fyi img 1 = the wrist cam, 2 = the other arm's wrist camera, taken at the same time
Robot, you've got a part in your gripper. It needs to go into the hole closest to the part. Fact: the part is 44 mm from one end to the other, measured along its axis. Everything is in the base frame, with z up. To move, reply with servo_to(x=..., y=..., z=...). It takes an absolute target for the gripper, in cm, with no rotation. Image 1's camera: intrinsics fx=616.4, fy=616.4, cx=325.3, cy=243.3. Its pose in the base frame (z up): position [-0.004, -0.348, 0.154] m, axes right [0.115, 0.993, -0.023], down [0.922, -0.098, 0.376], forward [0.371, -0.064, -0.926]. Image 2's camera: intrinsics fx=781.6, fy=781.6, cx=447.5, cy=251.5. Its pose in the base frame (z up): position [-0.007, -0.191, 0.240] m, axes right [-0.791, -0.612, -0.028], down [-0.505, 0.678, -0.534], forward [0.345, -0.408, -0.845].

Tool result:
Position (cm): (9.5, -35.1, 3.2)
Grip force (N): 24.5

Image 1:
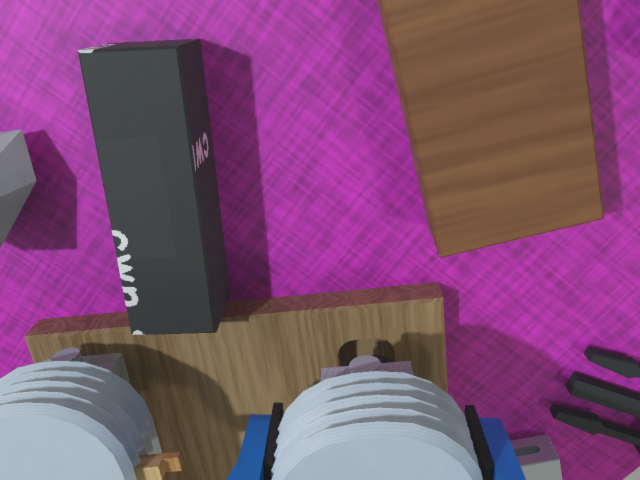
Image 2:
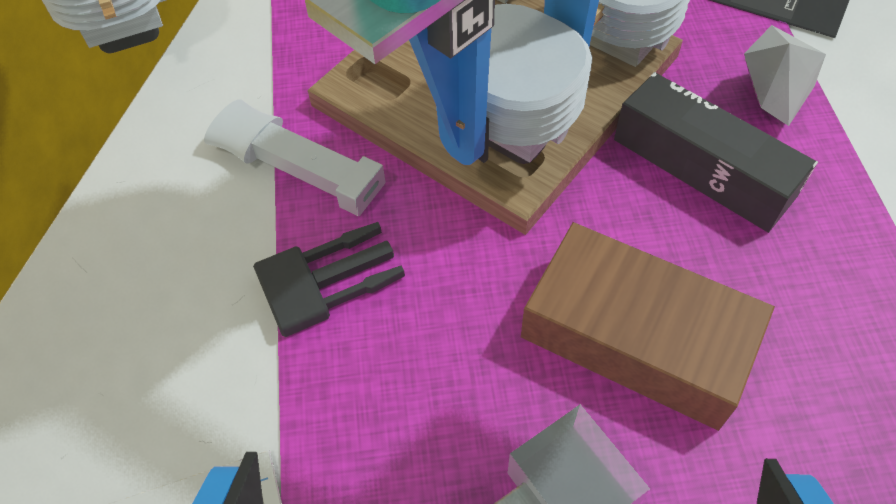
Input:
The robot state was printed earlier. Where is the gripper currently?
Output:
(9.5, -35.1, 3.2)
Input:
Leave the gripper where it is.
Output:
servo_to(x=9.5, y=-35.1, z=3.2)
